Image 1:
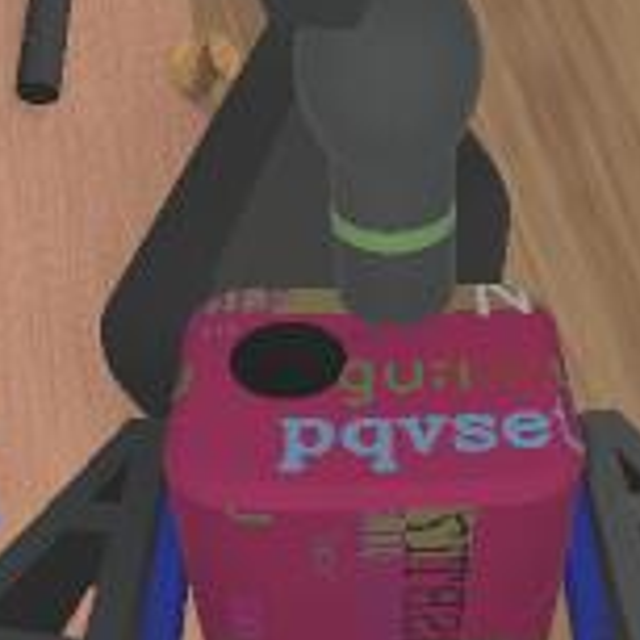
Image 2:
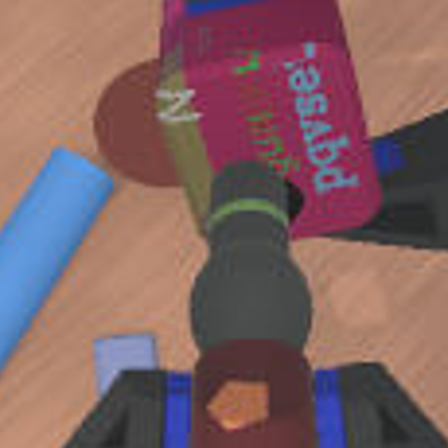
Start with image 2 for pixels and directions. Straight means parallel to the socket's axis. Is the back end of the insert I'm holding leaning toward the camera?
No.
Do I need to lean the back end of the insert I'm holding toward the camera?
Yes.
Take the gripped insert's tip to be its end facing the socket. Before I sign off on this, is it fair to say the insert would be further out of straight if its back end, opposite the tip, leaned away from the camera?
Yes
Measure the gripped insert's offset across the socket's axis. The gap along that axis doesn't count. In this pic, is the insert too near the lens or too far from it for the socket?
Too near
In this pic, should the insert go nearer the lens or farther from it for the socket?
Farther
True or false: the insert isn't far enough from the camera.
True
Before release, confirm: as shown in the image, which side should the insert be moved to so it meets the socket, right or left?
Right
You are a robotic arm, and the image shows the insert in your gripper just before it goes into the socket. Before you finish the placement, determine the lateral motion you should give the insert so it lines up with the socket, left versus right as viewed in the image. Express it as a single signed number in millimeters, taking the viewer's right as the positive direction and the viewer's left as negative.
+2 mm
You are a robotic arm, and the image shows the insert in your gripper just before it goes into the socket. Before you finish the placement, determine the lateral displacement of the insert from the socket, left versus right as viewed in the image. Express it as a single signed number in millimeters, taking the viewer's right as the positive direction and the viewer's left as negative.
-2 mm
